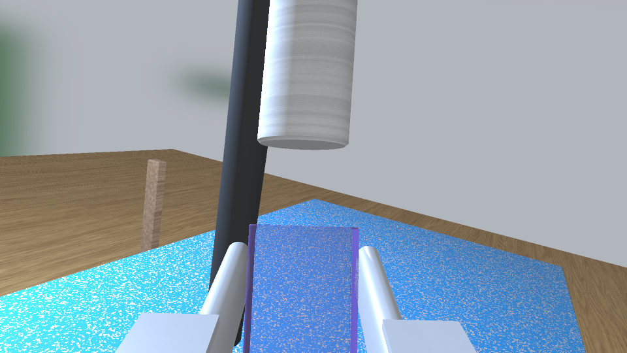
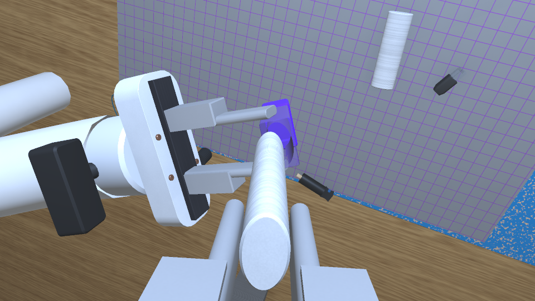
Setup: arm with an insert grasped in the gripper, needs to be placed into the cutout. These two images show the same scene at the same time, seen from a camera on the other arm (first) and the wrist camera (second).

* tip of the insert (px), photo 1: (301, 144)
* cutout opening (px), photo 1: (304, 226)
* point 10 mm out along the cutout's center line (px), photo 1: (305, 196)
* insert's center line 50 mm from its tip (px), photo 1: (312, 2)
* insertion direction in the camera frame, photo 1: [-0.03, 0.99, -0.13]
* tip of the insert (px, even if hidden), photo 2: (269, 155)
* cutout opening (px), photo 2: (279, 144)
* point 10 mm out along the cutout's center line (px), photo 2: (279, 148)
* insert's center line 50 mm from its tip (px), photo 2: (267, 191)
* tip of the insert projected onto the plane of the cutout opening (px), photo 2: (270, 144)
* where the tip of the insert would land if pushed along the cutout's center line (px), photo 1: (299, 225)
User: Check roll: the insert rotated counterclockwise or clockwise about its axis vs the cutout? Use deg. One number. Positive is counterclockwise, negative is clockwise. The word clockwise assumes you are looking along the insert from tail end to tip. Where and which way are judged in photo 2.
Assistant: -16
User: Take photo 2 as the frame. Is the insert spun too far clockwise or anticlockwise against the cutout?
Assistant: clockwise
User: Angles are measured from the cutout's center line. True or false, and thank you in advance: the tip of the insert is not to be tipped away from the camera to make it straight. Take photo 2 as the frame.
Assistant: False
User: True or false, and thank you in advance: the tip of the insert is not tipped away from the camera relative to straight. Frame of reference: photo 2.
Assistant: True
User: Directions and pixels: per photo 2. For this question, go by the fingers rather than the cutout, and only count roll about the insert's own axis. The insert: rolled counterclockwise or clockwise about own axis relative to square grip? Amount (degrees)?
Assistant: 0 deg
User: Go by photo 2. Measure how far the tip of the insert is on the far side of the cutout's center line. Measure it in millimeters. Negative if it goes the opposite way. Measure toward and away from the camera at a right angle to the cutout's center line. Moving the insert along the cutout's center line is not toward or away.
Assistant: -0.2
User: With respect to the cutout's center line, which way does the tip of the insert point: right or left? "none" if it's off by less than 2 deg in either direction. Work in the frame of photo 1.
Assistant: left
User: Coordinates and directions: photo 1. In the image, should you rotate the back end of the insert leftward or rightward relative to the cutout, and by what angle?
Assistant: Leftward, 2°
